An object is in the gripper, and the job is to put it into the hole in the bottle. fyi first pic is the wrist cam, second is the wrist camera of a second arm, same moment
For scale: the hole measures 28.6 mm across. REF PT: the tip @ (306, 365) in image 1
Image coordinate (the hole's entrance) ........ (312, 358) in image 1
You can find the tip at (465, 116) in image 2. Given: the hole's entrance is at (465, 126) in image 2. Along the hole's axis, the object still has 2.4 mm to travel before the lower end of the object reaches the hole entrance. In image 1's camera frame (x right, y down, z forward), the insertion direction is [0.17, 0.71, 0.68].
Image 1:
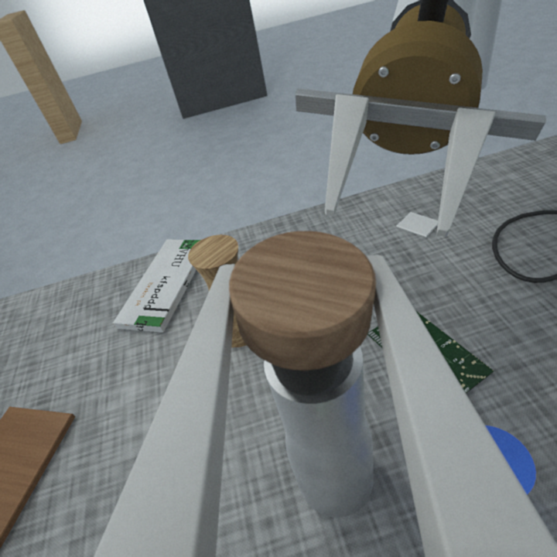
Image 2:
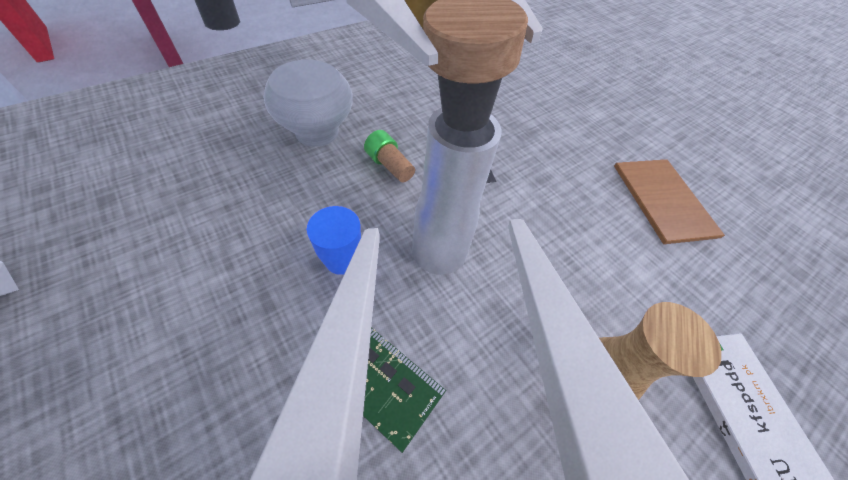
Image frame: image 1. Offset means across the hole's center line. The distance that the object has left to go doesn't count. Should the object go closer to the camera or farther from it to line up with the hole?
Farther

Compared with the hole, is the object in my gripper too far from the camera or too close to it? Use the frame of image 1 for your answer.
It's too close to the camera.

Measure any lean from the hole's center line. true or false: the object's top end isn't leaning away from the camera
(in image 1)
true

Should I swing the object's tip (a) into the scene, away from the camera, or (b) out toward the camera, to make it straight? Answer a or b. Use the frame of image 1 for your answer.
b

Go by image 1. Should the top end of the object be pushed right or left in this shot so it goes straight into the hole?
Left.

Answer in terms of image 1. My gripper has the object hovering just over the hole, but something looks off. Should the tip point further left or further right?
Further right.
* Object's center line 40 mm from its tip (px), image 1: (301, 286)
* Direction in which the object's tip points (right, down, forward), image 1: [0.08, 0.69, 0.72]
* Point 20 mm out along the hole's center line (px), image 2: (472, 88)
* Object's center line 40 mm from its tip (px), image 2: (474, 26)
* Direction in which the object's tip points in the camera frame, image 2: [0.02, 0.56, 0.83]
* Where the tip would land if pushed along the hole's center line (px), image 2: (465, 120)
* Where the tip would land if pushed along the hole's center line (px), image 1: (307, 369)
